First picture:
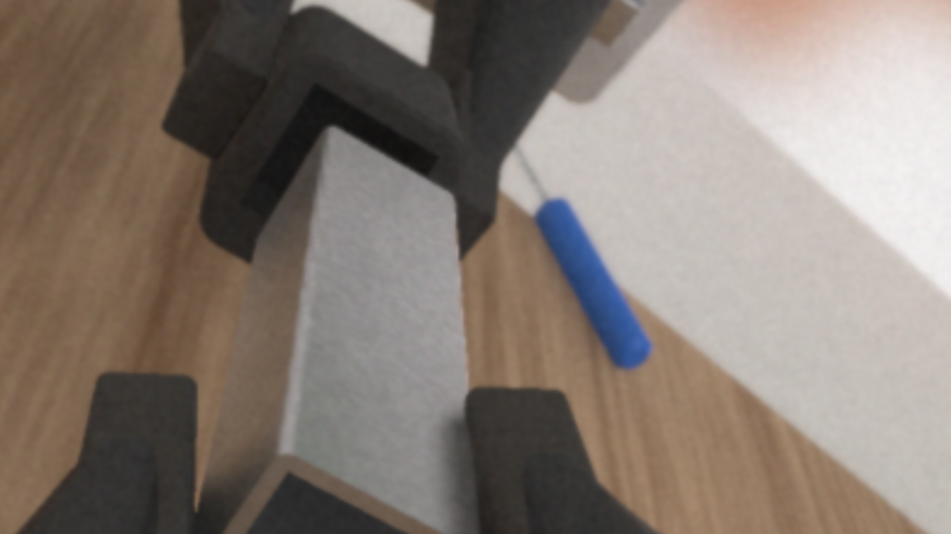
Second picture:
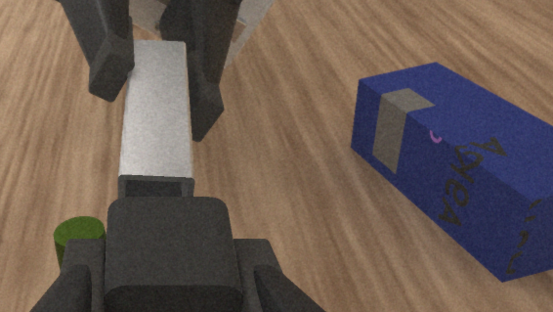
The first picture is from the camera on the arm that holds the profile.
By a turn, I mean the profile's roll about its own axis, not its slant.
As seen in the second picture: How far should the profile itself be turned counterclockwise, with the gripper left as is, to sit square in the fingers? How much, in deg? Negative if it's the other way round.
-27
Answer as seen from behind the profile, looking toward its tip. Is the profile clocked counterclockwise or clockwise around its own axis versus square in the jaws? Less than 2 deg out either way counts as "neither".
Clockwise
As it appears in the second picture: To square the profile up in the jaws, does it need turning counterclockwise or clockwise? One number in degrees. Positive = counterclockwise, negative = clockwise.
-27
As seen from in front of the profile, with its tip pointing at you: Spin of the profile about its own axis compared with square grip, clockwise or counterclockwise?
Counterclockwise
